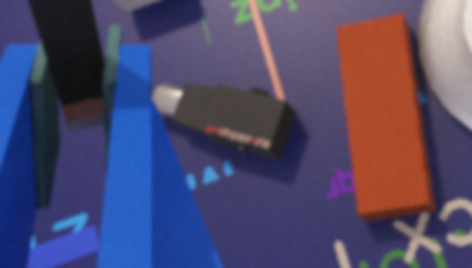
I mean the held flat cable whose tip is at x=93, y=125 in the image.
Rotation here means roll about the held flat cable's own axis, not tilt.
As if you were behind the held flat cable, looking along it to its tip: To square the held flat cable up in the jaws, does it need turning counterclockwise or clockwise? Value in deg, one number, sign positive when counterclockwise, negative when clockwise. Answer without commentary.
-12
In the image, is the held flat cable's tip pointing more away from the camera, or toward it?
Away
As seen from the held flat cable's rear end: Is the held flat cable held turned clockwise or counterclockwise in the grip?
Counterclockwise
